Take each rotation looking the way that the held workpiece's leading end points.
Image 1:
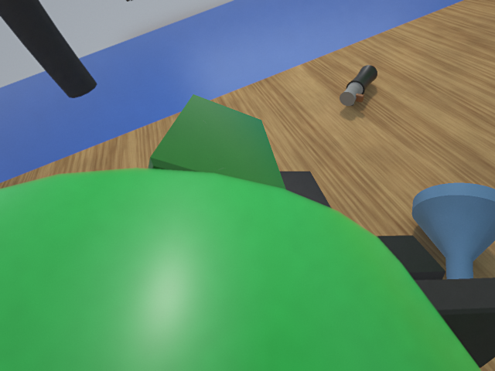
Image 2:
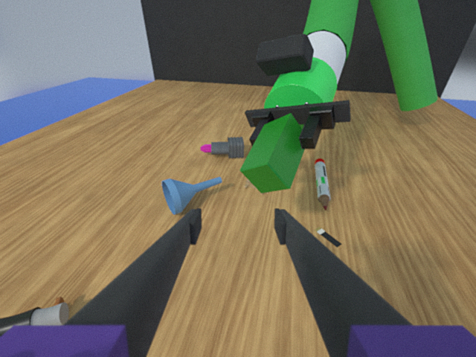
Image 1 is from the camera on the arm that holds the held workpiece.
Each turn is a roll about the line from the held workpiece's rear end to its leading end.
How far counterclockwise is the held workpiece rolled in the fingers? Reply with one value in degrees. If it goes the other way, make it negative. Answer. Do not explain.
-20
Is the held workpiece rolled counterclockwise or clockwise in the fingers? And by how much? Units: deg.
Clockwise, 20°
